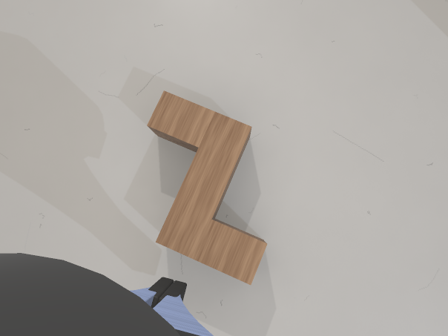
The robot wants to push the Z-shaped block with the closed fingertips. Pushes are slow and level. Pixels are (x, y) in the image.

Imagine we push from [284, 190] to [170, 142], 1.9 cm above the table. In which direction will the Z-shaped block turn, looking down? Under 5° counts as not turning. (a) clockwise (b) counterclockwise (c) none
b
